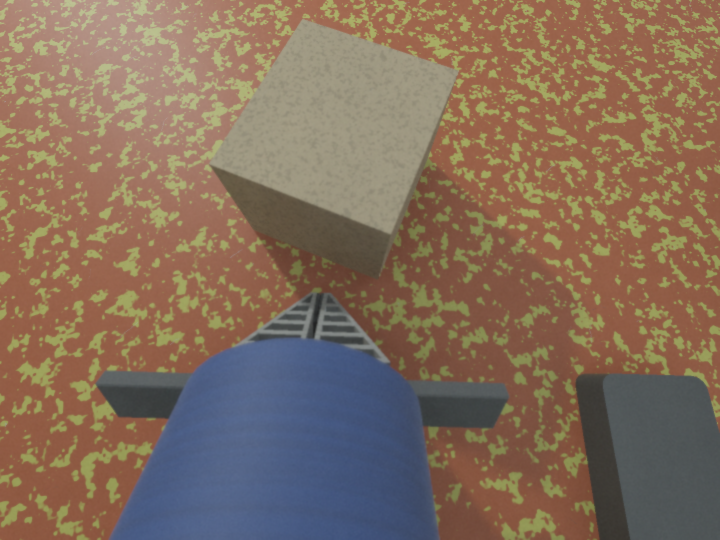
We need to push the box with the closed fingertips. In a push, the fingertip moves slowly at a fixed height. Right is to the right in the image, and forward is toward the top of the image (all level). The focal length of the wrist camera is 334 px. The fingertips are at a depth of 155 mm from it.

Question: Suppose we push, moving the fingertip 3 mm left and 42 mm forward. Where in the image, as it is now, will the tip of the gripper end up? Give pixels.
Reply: (317, 222)

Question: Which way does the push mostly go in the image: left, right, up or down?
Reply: up

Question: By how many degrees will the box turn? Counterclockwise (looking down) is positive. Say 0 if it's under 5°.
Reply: -7
